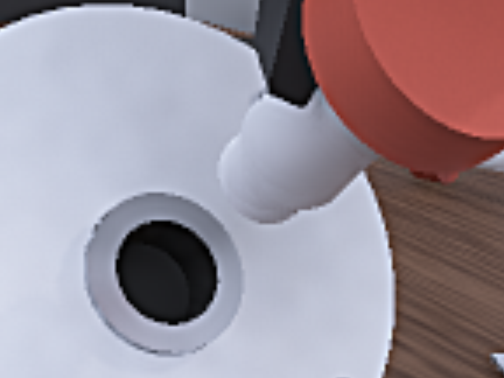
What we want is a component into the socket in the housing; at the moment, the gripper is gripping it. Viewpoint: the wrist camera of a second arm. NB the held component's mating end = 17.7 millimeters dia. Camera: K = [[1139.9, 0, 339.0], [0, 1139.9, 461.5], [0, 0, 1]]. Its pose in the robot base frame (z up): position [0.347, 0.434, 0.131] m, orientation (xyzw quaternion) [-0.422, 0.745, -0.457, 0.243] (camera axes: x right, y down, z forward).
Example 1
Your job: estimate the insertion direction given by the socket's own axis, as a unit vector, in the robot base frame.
[0.86, 0.00, -0.51]

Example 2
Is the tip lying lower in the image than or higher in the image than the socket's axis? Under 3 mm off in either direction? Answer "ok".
Higher

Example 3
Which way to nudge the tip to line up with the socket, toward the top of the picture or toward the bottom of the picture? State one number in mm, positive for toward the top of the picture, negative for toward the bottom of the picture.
-15.2

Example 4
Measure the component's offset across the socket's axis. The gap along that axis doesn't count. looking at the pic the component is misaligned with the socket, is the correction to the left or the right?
to the left

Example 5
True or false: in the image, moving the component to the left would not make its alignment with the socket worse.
True

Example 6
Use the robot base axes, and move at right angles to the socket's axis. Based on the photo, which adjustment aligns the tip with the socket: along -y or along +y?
+y

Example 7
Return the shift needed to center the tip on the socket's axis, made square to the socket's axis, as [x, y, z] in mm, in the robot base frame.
[-5.7, 16.1, -9.6]
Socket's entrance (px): [167, 272]
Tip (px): [261, 179]
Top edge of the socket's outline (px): [168, 222]
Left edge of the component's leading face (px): [219, 171]
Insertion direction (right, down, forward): [-0.46, 0.11, 0.88]
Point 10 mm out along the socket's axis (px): [185, 258]
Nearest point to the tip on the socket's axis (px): [198, 248]
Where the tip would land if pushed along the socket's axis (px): [227, 206]
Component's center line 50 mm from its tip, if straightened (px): [396, 71]
